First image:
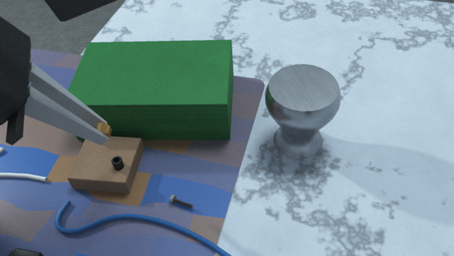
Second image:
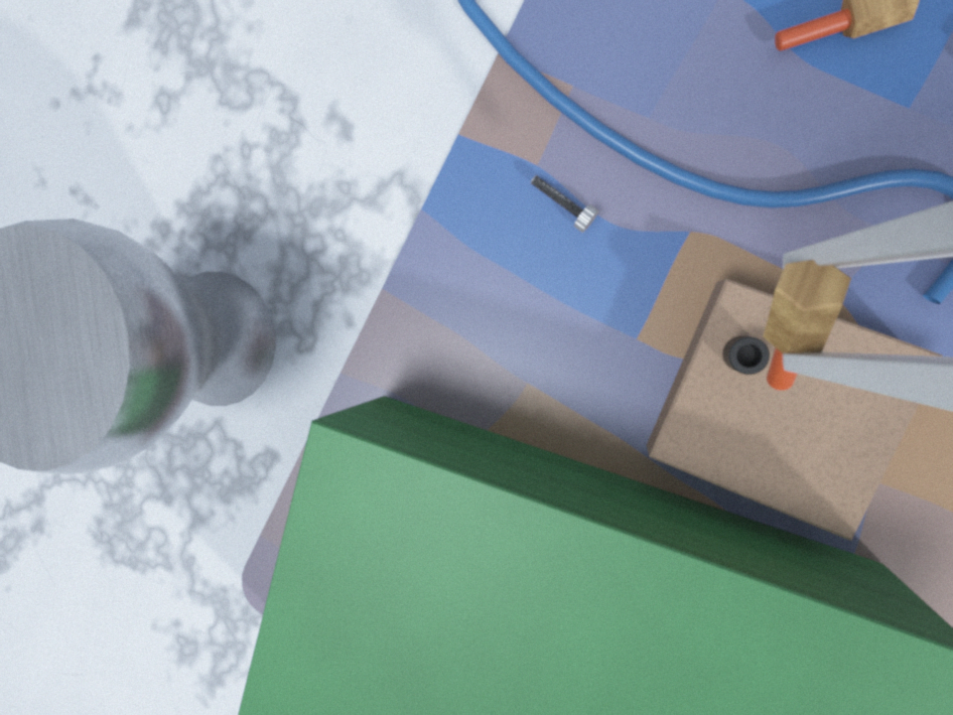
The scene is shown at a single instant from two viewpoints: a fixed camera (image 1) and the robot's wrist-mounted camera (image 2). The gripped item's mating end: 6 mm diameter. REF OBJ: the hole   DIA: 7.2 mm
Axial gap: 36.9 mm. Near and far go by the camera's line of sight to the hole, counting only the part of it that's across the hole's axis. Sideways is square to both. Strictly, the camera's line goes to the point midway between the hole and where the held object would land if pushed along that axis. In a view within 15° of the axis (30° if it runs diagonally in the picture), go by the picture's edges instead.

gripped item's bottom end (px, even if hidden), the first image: (107, 134)
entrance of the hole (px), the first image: (116, 160)
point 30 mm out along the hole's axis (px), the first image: (109, 142)
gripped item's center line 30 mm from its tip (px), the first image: (104, 130)
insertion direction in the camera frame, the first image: [0.06, 0.67, 0.74]
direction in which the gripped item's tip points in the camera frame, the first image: [-0.15, 0.17, 0.97]
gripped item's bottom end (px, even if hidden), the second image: (779, 380)
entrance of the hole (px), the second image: (749, 355)
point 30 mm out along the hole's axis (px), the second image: (775, 363)
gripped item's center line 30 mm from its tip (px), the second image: (804, 309)
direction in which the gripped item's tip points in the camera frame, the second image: [0.26, 0.50, 0.83]
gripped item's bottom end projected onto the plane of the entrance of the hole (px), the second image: (746, 367)
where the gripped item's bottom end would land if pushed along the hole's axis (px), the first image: (116, 157)
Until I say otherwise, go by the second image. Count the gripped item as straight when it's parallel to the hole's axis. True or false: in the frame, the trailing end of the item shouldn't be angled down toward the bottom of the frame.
False
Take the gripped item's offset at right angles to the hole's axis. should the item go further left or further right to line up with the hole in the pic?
further right
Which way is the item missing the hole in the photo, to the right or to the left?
It's missing it to the left.
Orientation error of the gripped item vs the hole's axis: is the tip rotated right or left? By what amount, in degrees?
right, 4°
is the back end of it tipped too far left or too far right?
left
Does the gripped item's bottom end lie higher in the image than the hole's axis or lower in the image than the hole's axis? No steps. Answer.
lower
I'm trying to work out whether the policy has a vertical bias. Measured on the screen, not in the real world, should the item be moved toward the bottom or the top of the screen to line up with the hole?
Top
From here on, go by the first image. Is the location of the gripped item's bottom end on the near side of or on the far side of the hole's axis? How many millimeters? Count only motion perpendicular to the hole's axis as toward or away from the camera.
far side, 3.3 mm
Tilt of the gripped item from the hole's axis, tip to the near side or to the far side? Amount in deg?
far side, 34°
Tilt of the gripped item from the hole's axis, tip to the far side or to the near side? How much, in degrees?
far side, 34°
